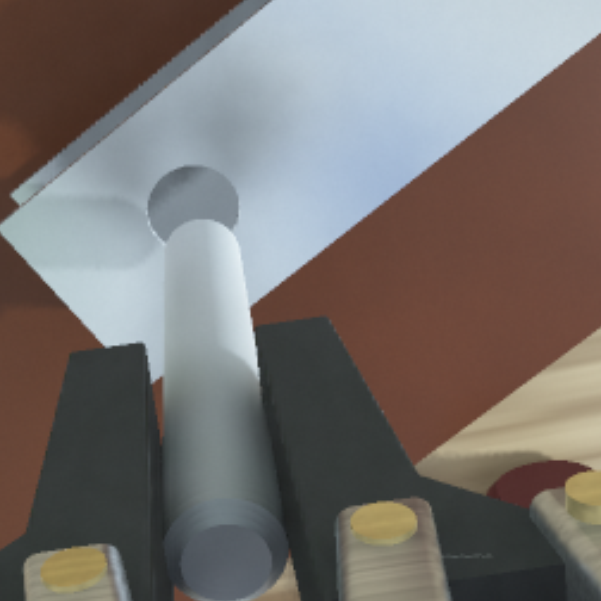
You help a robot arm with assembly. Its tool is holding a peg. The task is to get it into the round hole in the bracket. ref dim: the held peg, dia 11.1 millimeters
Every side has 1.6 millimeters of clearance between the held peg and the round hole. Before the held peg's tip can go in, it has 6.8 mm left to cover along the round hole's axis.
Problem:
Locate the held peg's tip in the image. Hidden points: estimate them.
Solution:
[201, 251]

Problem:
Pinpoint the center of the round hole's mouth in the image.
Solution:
[193, 210]

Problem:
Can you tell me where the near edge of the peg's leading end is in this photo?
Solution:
[197, 226]

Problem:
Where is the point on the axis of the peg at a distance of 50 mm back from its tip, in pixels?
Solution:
[214, 408]

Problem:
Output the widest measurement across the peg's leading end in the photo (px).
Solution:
53 px

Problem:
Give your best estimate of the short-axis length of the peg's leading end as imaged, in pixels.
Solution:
50 px

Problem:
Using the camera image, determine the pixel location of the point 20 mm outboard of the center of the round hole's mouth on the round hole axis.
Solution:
[200, 248]

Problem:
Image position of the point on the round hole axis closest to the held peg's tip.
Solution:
[195, 222]

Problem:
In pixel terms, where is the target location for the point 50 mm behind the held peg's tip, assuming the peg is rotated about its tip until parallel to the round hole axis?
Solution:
[225, 383]

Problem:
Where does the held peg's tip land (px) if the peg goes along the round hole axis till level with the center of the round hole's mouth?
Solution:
[199, 238]

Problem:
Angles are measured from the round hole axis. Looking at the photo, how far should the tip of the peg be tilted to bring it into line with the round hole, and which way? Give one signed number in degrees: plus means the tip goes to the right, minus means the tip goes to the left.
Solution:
-2°

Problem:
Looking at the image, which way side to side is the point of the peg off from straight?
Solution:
Right

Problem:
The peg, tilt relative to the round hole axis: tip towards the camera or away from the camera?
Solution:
towards

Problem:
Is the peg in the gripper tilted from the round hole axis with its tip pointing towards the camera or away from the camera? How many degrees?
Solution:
towards, 3 deg

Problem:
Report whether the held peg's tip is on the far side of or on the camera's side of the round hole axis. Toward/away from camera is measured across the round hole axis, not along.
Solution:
far side
